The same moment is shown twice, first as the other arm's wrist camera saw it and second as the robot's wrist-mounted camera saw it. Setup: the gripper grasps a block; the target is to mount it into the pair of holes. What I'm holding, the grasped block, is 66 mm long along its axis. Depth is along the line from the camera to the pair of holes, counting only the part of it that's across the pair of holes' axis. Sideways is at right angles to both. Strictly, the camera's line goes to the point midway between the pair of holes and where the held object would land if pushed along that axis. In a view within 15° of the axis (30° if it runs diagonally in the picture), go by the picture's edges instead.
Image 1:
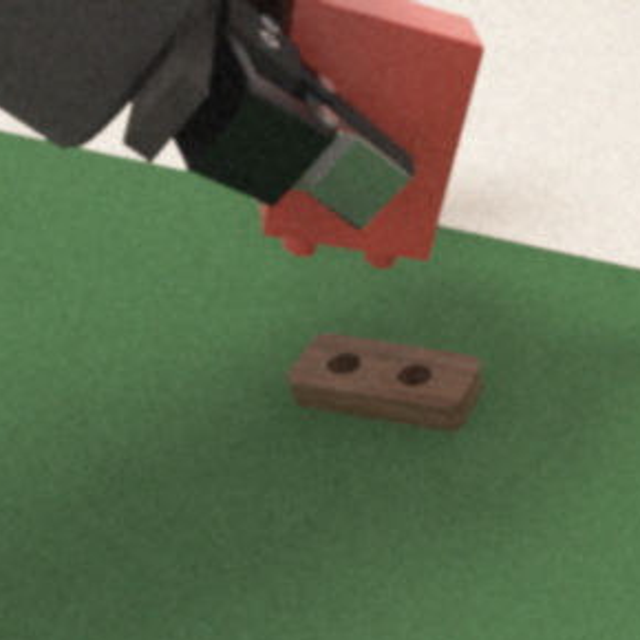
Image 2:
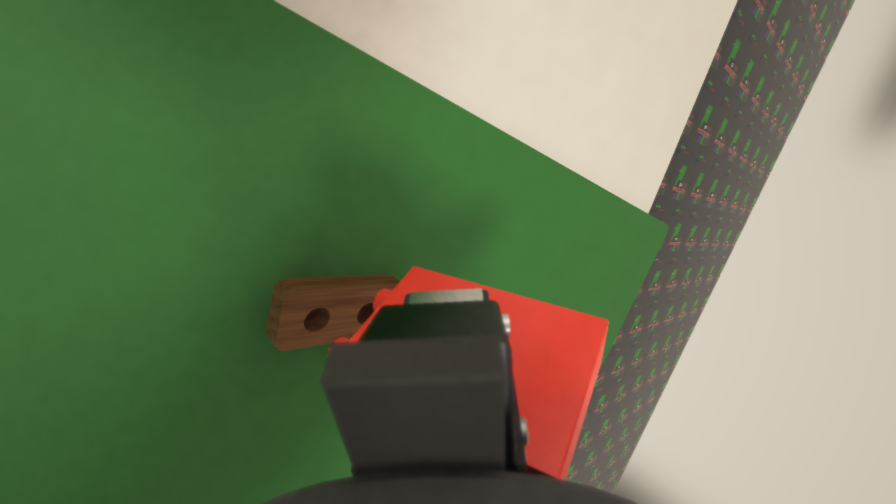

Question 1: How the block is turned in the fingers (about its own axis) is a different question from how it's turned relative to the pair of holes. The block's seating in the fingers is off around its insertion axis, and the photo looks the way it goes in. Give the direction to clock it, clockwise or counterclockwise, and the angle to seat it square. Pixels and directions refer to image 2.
clockwise, 4.7°
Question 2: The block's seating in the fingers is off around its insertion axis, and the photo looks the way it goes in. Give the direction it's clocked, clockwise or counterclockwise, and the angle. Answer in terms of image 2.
counterclockwise, 4.7°
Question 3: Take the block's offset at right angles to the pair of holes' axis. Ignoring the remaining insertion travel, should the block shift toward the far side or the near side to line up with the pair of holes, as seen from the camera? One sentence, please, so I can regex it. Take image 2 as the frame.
It should shift toward the far side.
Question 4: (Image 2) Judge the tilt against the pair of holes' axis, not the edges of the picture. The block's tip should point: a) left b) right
b
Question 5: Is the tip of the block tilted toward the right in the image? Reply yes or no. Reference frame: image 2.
no
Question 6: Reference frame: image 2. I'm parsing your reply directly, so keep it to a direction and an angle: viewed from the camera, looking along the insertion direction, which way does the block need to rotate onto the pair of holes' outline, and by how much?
clockwise 31.3°
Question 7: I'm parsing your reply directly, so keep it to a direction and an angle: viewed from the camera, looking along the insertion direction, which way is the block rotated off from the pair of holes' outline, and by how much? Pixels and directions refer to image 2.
counterclockwise 31.3°
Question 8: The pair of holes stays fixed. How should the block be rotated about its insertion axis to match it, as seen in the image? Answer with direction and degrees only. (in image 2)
clockwise 31.3 degrees
